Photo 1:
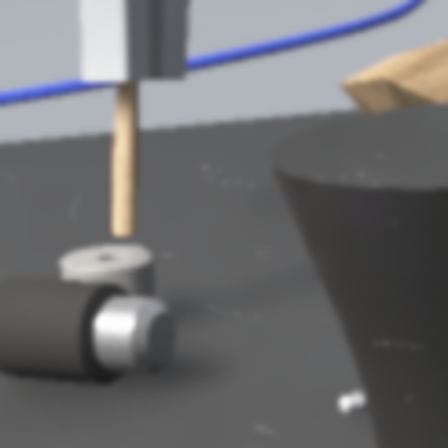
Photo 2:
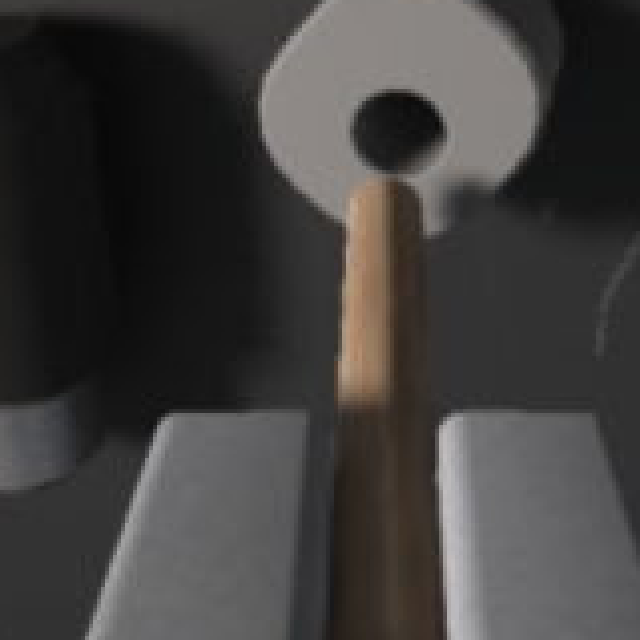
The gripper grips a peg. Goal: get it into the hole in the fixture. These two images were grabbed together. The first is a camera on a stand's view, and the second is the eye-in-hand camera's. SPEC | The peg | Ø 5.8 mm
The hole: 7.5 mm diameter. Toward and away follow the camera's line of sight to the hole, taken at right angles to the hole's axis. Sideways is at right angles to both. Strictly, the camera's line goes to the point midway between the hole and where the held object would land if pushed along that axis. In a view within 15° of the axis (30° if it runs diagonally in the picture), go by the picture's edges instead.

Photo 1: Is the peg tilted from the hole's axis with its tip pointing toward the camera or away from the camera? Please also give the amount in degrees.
9° toward

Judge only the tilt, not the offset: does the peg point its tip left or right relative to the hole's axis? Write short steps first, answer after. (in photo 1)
Tip at (125, 233)
30 mm back along its center line: (127, 105)
If it were straight, that would be at (113, 107)
The difference has a component of 14.6 px right
At about 4.29 px/mm, that's 14.6 / 4.29 = 3.4 mm
Its rear end leans asin(3.4 / 30) = 7° that way, so its tip points left
So: left

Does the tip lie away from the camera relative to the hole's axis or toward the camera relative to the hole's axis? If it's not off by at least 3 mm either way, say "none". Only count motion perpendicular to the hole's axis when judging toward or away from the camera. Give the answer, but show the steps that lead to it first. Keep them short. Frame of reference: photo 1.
Photo 1: tip at (125, 233), hole at (113, 257)
Photo 2: tip at (386, 211), hole at (399, 135)
Let g be the gap along the axis, d the offset away from photo 1's camera, and s the offset to the right in photo 1
s ≈ 3.4 mm
In photo 1 it looks 5.2 mm out along the axis: 0.97 g + 0.23 d = 5.2
In photo 2 it looks 5.8 mm out along the axis: 0.4 g - 0.8 d + 0.45 s = 5.8
Solving: g = 5.9 mm, d = -2.4 mm
So: none
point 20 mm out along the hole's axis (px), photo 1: (105, 174)
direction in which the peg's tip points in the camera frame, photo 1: [-0.02, 0.99, 0.15]
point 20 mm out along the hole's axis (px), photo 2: (347, 240)
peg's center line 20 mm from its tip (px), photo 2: (386, 339)
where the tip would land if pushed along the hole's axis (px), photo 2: (399, 182)
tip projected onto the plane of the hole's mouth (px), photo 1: (127, 258)
